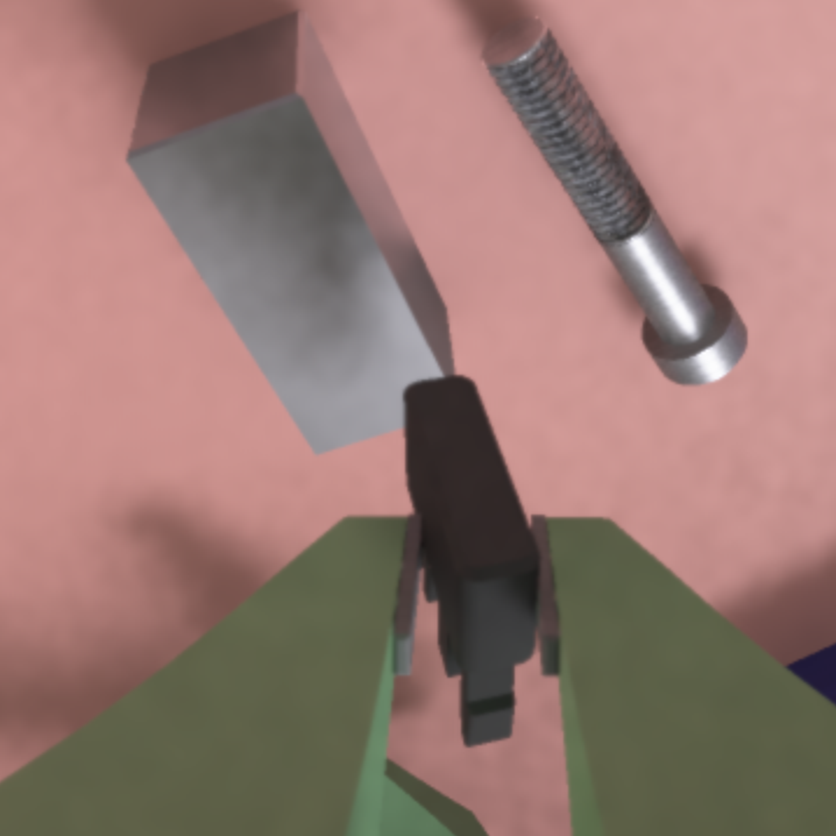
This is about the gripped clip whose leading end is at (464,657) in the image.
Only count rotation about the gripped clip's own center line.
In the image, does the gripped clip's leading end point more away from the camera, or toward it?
away
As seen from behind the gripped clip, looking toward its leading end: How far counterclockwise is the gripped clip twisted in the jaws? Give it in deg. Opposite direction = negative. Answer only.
15
